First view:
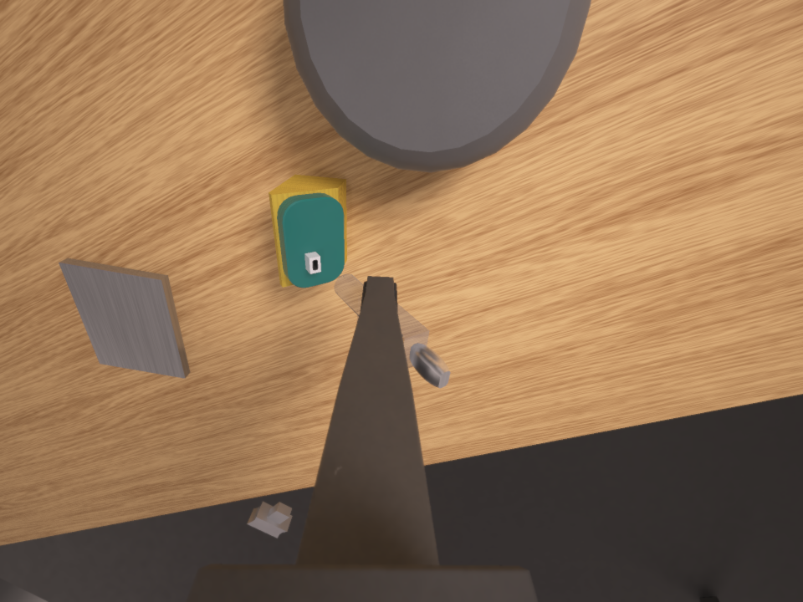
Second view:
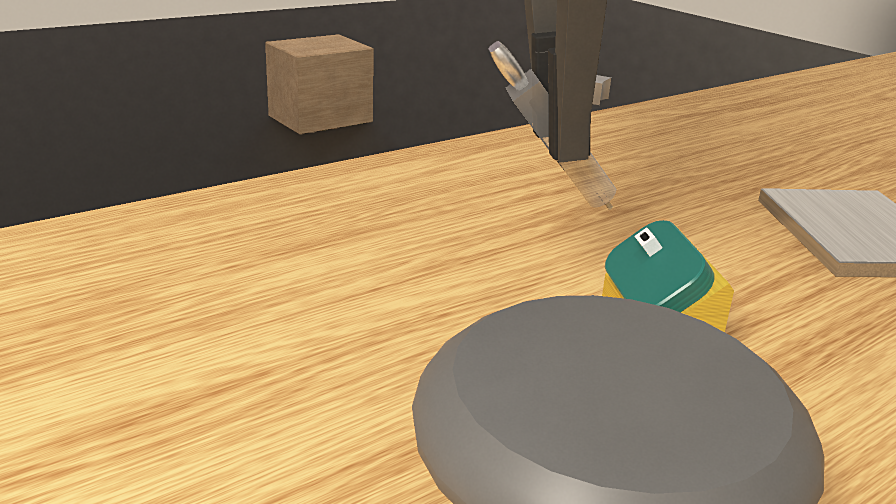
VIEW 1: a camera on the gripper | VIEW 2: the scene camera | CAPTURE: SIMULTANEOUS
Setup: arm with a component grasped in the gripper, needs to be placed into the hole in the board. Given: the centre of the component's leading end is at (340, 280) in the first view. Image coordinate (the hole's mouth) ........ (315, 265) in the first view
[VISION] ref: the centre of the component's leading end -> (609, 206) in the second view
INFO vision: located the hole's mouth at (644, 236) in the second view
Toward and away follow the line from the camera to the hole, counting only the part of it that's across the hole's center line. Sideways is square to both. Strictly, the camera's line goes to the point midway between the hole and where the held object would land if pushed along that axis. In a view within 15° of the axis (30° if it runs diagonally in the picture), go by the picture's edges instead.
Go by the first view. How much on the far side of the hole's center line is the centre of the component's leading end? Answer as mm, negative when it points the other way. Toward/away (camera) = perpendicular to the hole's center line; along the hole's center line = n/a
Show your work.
The first view: leading end at (340, 280), hole at (315, 265)
The second view: leading end at (609, 206), hole at (644, 236)
Let g be the gap along the axis, d the offset away from the first view's camera, and s the offset downward in the first view
s ≈ -3.4 mm
In the first view it looks 13.6 mm out along the axis: 0.56 g + 0.83 d + 0.01 s = 13.6
In the second view it looks 17.3 mm out along the axis: 0.83 g + 0.43 d + 0.35 s = 17.3
Solving: g = 21.2 mm, d = 2.1 mm
So: 2.1
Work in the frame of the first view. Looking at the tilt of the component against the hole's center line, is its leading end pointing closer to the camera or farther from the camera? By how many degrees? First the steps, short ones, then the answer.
If it were straight, the component would be seen about 38° from end-on
It's seen about 38° from end-on
Its tail end leans 38 - 38 = 0°
So: 0°
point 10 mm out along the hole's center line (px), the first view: (323, 273)
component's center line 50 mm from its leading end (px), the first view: (397, 335)
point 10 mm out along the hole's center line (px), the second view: (632, 219)
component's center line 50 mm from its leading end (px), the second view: (539, 108)
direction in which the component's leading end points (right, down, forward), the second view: [0.59, 0.68, 0.44]
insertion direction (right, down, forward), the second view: [0.59, 0.68, 0.44]
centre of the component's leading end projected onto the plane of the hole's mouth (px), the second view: (636, 242)
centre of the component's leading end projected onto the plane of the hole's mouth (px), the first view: (322, 263)
